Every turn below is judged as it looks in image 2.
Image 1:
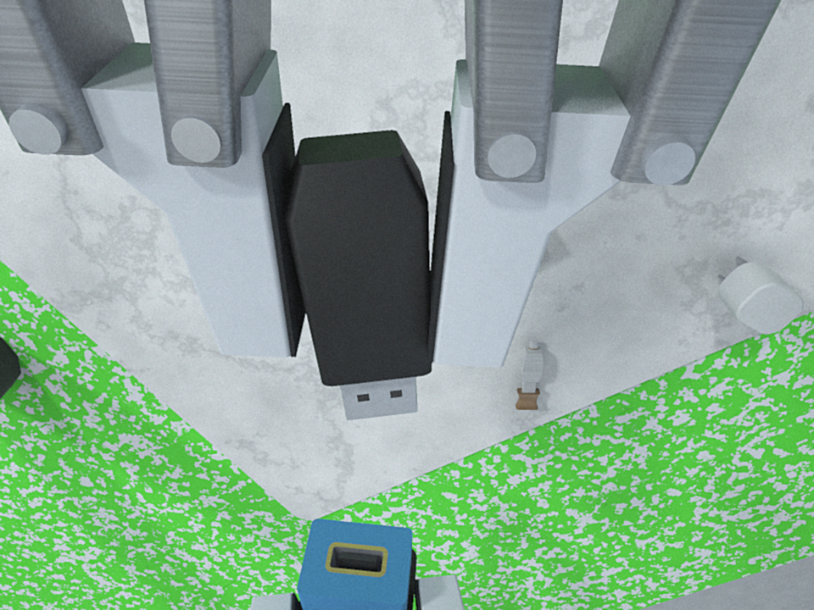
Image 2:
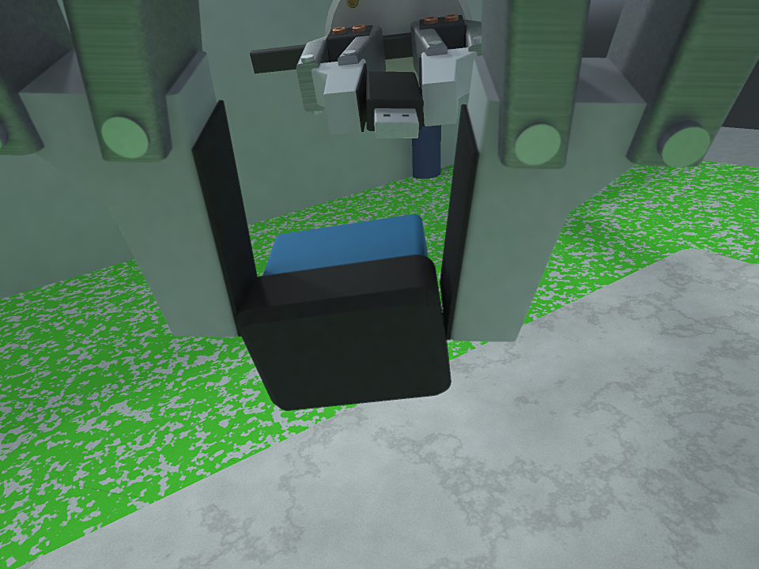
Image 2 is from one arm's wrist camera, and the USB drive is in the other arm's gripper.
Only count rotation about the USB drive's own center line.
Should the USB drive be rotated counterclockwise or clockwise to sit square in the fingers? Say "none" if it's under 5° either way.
counterclockwise
